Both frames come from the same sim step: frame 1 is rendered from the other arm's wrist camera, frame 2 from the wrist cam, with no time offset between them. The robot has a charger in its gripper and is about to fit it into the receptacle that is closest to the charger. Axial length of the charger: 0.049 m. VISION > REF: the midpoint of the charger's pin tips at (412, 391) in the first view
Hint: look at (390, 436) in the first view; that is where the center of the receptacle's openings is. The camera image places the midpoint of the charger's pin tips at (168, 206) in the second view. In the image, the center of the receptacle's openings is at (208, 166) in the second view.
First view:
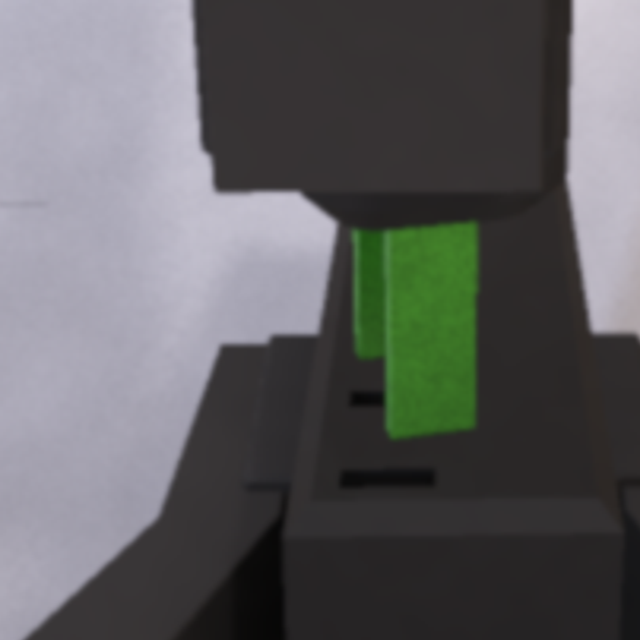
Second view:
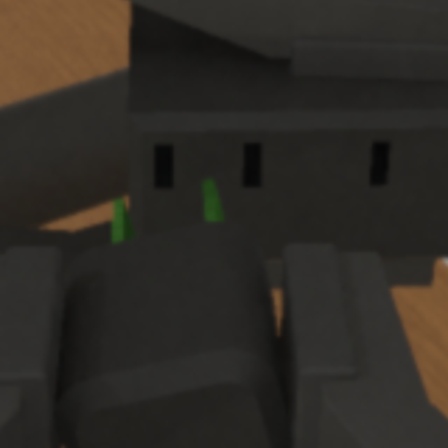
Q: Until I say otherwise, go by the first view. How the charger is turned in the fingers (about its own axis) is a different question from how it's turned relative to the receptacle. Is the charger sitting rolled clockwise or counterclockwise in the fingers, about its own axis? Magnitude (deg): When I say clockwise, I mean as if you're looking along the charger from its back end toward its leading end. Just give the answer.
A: 14 degrees counterclockwise
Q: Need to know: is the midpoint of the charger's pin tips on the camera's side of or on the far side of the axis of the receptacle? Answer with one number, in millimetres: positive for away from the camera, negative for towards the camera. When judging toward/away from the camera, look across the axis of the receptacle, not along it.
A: -5.9
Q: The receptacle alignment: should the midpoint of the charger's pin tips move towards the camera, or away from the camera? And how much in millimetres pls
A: 5.9 mm away
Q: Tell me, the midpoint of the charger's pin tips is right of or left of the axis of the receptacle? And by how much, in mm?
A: 1.8 mm right
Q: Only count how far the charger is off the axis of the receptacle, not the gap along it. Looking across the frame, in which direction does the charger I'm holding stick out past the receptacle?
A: To the right.
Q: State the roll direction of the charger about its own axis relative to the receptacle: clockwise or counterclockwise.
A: counterclockwise
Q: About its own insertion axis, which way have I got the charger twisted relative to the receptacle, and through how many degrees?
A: Counterclockwise, through 14 degrees.
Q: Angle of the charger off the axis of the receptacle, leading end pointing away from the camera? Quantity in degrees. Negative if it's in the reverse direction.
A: 0
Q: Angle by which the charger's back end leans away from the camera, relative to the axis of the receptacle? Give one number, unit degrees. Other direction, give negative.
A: 0
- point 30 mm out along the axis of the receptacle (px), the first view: (387, 95)
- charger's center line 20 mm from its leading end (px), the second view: (171, 291)
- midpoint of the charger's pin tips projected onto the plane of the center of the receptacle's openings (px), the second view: (167, 178)
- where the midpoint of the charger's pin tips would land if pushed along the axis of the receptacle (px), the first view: (413, 474)
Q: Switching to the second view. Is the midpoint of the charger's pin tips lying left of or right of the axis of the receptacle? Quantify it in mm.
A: 5.9 mm left
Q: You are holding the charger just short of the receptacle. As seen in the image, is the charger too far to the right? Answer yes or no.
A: No
